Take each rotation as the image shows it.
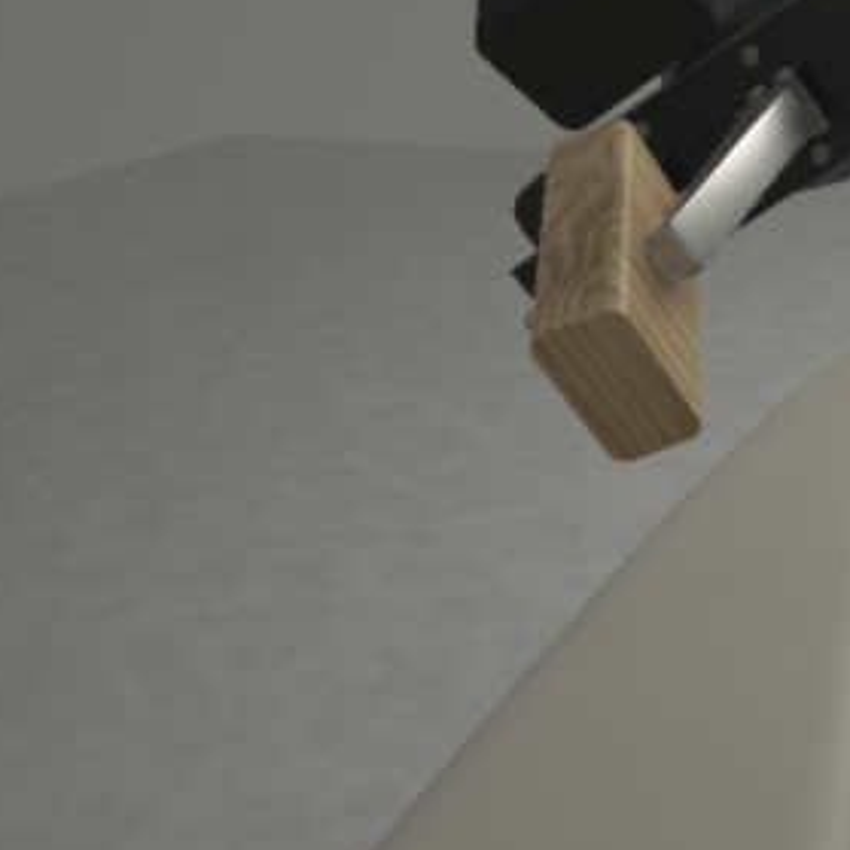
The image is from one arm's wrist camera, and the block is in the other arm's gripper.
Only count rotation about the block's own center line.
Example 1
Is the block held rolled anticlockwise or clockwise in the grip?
Clockwise
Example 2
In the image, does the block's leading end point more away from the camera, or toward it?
Toward
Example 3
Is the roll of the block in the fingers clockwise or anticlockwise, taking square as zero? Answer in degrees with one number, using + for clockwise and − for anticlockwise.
12.3
